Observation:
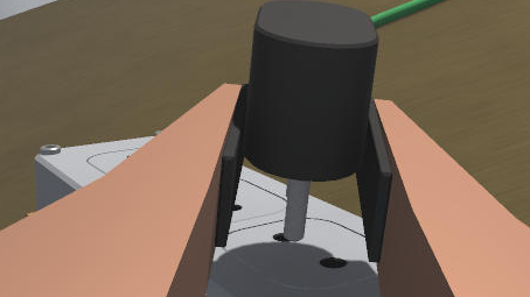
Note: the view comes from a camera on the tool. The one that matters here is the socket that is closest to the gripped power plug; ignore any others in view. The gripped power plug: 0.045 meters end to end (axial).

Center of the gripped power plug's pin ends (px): (294, 216)
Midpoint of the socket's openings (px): (308, 249)
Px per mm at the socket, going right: 4.4
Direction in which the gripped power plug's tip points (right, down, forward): [-0.11, 0.96, 0.25]
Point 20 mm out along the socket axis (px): (308, 163)
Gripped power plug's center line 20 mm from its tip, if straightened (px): (294, 128)
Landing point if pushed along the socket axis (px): (293, 254)
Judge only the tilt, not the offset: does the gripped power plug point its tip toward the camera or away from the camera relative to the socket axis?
Away
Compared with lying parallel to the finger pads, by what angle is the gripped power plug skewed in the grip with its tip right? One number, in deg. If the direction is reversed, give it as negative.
0
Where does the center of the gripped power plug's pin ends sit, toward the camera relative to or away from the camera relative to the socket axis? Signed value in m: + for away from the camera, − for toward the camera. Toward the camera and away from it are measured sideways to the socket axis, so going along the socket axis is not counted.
-0.0029
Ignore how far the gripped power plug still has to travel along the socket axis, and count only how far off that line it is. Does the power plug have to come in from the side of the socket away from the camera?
No
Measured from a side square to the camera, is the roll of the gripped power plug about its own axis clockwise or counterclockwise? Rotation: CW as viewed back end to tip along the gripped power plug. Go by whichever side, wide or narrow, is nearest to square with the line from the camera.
Counterclockwise
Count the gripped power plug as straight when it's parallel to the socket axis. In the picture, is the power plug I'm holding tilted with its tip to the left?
Yes
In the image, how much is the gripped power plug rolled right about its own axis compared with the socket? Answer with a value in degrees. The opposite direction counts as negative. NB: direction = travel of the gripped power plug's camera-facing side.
-34
